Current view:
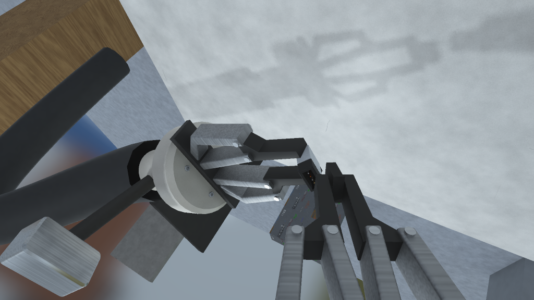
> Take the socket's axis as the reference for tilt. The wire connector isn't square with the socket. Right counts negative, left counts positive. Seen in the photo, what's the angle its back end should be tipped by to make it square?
6°
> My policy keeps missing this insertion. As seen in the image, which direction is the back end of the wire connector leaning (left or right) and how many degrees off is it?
Right, 6 degrees
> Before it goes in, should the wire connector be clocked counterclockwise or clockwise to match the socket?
counterclockwise
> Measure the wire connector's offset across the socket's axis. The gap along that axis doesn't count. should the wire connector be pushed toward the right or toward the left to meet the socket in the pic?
toward the left
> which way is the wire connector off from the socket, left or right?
right
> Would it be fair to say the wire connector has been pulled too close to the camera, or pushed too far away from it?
pulled
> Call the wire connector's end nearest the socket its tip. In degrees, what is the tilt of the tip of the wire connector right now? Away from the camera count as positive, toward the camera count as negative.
+9°
